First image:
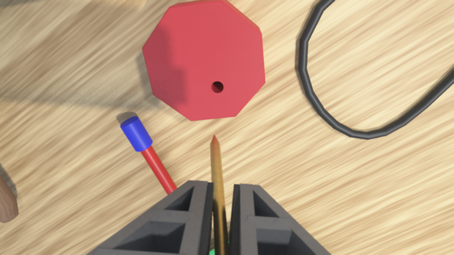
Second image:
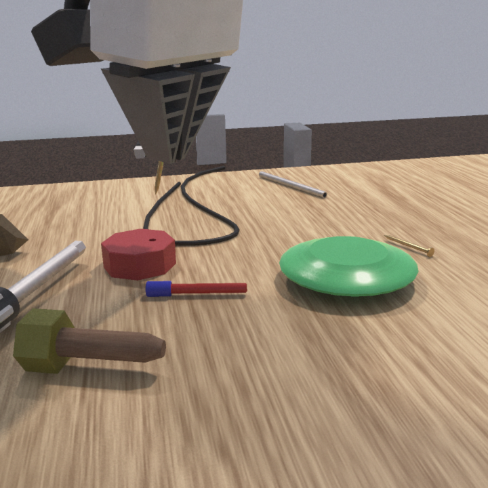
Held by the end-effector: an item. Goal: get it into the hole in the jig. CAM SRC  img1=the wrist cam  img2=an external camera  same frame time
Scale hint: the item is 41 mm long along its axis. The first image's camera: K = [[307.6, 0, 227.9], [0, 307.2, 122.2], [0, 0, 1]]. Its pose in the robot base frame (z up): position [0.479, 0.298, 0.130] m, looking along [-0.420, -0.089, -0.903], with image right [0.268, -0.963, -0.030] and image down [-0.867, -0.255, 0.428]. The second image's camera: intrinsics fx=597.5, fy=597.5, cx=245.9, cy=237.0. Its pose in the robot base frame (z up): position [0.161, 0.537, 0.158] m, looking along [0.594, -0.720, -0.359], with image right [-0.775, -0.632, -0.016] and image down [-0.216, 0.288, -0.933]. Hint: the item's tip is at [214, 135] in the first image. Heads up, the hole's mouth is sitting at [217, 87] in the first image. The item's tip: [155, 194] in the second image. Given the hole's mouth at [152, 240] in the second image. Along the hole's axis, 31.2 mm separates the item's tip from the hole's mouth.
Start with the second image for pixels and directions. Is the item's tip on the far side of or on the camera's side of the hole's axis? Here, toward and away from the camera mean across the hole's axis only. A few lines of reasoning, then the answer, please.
The second image: tip at [155, 194], hole at [152, 240]
The first image: tip at [214, 135], hole at [217, 87]
Let g be the gap along the axis, d the offset away from the second image's camera, and s the offset to the right in the second image
s ≈ 4.2 mm
In the second image it looks 28.6 mm out along the axis: 0.93 g + 0.36 d = 28.6
In the first image it looks 14.1 mm out along the axis: 0.33 g - 0.66 d + 0.68 s = 14.1
Solving: g = 31.3 mm, d = -1.4 mm
Answer: camera's side
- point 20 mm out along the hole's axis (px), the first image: [213, 107]
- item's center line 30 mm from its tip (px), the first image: [219, 221]
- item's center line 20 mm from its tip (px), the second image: [160, 164]
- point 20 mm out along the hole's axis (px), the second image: [150, 210]
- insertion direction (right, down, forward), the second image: [0.02, 0.93, 0.36]
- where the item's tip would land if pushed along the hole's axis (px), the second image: [159, 240]
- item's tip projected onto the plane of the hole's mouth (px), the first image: [220, 97]
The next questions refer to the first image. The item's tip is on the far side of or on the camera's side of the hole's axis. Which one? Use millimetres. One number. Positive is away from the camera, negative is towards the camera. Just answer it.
+4.2
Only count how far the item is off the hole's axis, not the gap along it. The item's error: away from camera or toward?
Away from the camera.
